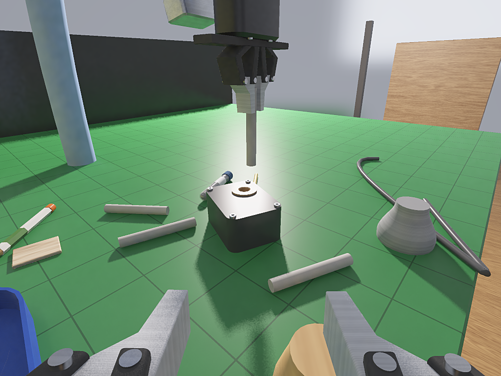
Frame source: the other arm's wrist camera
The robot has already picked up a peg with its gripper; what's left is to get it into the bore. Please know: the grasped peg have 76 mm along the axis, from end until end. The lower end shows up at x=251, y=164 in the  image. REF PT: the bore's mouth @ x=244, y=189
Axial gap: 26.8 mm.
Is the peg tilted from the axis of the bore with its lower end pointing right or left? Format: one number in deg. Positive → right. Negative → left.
-1
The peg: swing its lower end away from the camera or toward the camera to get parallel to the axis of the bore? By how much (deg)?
1° toward
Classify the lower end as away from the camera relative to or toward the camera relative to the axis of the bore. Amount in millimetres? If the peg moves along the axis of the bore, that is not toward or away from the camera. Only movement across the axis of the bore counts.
Hard to tell from this view: probably between 3.0 mm toward and 8.0 mm away. A closer look or another angle would help.
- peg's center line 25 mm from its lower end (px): x=251, y=141
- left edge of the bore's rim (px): x=238, y=189
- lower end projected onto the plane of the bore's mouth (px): x=251, y=188
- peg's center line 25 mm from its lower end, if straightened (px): x=250, y=141
